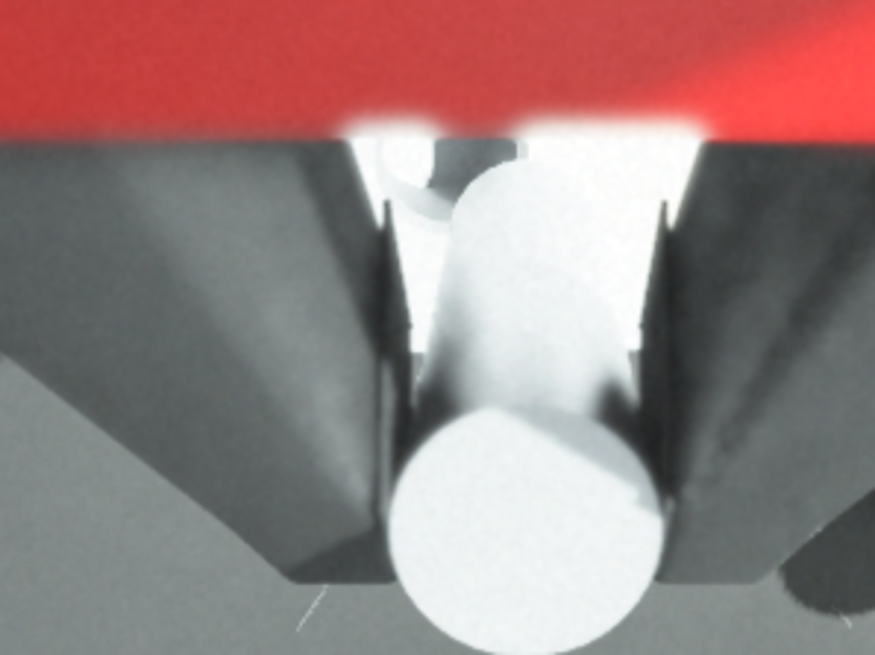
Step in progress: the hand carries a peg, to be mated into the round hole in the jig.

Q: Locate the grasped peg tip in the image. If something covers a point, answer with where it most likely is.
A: (525, 239)
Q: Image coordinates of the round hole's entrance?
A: (451, 157)
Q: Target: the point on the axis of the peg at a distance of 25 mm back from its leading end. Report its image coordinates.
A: (525, 288)
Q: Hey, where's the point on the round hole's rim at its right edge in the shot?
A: (518, 154)
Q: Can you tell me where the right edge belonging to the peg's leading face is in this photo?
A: (602, 238)
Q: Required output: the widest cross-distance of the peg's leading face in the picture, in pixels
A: 155
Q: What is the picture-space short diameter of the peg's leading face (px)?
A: 152
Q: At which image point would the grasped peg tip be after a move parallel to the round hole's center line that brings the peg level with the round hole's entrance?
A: (467, 152)
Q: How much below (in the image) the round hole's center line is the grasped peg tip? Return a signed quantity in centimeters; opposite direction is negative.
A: -0.05
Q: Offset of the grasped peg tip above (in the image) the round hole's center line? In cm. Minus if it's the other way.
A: 0.05
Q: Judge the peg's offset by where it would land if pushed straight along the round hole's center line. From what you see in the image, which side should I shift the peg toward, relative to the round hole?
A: The left
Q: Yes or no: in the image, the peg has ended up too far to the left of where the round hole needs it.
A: No
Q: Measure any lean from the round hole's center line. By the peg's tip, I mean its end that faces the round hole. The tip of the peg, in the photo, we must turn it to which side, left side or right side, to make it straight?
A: left
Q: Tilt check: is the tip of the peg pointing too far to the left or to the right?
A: right
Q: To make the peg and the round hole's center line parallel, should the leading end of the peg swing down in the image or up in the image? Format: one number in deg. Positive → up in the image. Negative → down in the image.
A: 4
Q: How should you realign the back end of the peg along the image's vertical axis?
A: Tilt it down
